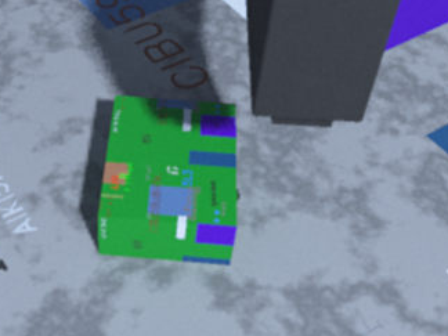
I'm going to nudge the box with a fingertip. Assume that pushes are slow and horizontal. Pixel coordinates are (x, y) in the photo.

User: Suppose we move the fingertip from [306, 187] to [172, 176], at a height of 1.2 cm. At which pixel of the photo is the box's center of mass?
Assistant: [169, 176]

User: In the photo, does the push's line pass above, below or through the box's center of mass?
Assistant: Through it

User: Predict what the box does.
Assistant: It slides along with almost no turn.
